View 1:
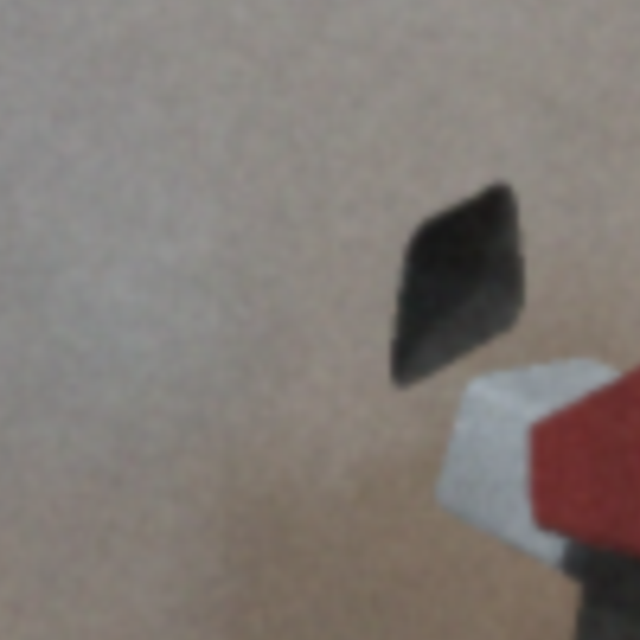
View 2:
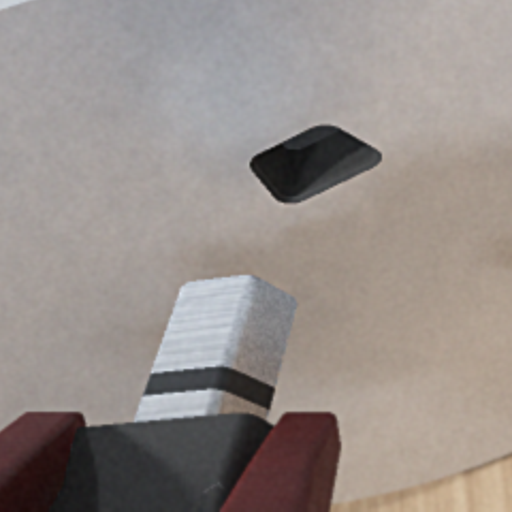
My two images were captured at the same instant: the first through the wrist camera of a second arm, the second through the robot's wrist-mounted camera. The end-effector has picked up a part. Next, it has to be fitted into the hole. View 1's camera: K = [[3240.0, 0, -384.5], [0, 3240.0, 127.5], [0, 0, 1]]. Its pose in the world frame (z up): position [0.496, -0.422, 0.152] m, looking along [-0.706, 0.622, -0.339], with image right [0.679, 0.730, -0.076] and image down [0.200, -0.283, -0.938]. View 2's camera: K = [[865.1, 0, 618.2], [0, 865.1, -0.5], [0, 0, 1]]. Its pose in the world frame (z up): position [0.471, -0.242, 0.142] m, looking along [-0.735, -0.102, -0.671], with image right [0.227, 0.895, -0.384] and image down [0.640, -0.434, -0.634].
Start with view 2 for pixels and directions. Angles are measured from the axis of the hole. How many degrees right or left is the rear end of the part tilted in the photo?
11° left.

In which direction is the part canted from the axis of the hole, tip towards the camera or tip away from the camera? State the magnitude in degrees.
towards, 10°

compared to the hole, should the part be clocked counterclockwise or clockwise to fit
counterclockwise

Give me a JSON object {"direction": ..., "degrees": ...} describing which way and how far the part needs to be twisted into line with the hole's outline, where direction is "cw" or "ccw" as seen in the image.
{"direction": "ccw", "degrees": 8}

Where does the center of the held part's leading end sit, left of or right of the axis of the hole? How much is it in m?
left, 0.0062 m

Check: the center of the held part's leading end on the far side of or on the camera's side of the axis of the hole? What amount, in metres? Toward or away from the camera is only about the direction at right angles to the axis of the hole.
far side, 0.0078 m

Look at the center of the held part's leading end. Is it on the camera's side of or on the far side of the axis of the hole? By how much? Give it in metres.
far side, 0.0078 m

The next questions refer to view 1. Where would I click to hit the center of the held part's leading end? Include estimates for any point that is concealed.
(520, 429)

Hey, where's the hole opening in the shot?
(459, 281)

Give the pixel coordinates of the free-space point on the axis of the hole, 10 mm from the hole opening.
(632, 328)

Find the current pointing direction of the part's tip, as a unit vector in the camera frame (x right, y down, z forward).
[-0.48, -0.27, 0.84]

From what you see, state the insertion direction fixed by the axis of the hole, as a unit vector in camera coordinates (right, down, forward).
[-0.68, -0.20, 0.71]

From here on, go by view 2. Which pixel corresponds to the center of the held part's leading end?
(236, 292)

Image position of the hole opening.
(312, 163)

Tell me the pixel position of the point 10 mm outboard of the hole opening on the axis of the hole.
(308, 244)

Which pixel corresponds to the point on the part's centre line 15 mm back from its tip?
(184, 459)

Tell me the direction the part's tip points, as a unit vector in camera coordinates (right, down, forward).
[0.00, -0.73, 0.68]

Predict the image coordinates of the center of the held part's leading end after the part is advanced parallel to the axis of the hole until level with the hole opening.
(245, 210)

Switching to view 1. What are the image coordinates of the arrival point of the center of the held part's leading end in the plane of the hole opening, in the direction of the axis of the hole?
(349, 377)

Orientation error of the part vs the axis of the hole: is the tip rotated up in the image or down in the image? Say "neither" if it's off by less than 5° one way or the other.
up
